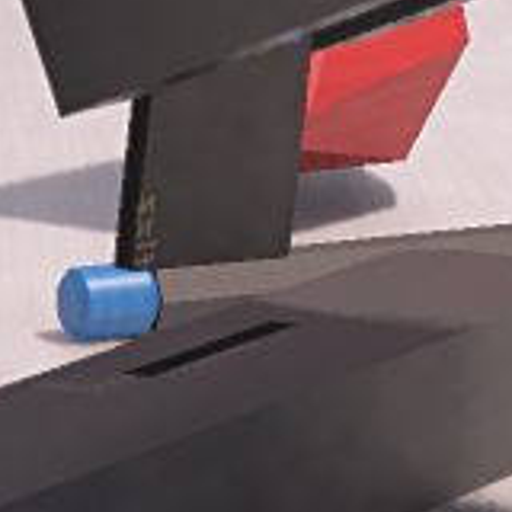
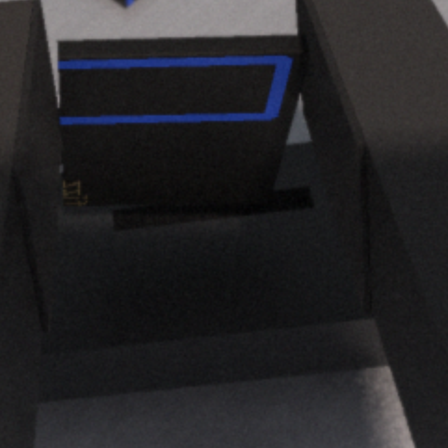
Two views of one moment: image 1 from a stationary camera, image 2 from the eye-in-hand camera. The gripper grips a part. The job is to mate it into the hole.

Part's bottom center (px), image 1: [202, 263]
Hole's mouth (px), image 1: [212, 348]
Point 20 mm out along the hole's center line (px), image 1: [212, 125]
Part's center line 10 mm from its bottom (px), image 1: [214, 149]
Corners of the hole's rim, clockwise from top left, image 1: [121, 373], [271, 320], [299, 324], [149, 377]
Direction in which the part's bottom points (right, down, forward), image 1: [-0.11, 0.99, 0.06]
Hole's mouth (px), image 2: [211, 208]
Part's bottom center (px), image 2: [165, 196]
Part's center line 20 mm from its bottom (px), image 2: [175, 109]
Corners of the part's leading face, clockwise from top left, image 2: [63, 190], [266, 186], [269, 203], [63, 207]
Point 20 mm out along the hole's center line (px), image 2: [204, 122]
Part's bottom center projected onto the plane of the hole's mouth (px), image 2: [170, 232]
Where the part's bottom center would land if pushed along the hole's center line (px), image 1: [202, 363]

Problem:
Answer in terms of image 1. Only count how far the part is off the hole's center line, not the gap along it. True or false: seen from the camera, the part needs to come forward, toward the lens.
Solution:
False

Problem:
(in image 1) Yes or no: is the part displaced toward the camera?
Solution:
Yes

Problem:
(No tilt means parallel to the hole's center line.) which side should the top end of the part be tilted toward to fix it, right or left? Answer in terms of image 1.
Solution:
left

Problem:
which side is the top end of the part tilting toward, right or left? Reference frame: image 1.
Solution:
right

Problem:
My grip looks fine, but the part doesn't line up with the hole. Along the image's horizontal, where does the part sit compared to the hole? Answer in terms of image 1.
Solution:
To the left of it.

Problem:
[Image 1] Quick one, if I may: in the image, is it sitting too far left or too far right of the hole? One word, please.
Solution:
left

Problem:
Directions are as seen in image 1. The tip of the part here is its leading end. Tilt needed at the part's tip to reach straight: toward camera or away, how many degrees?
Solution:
Away, 4.1°

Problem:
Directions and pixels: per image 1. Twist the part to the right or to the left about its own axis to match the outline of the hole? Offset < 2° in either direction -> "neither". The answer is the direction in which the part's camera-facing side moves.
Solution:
Right
